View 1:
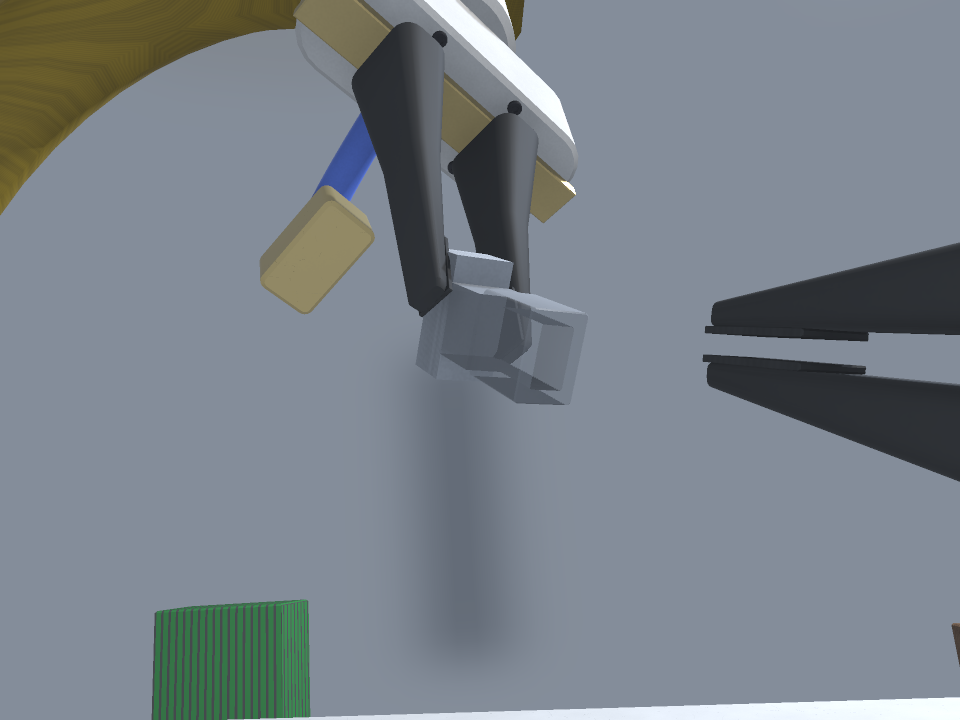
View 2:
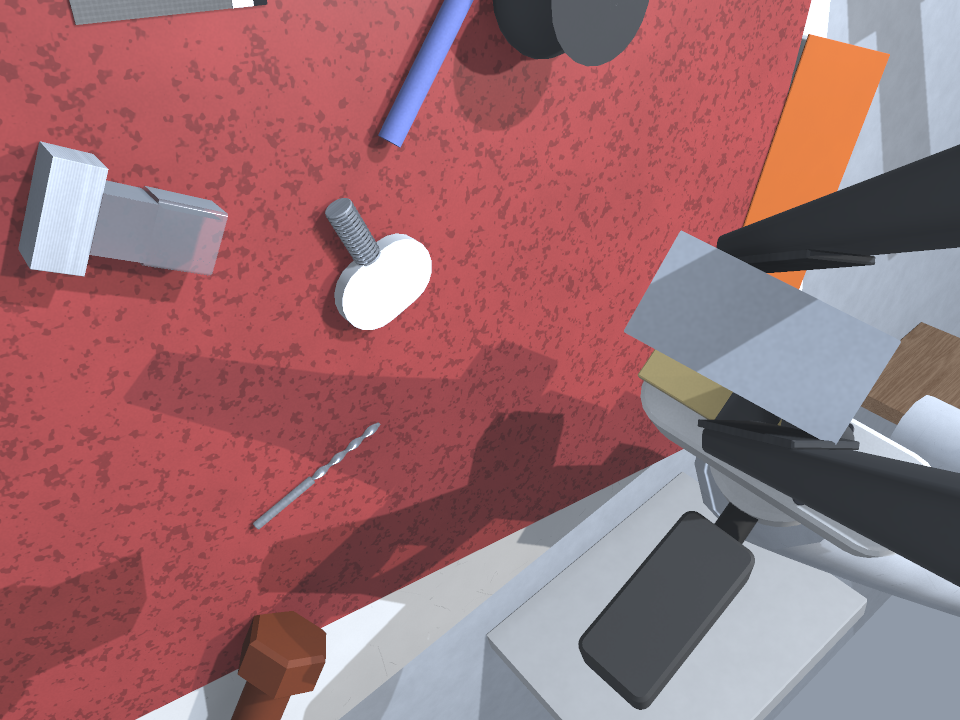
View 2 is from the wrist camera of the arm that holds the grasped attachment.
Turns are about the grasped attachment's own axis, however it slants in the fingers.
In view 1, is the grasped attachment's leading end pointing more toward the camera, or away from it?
Toward
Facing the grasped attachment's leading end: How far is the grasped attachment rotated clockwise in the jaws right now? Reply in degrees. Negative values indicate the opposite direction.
-25
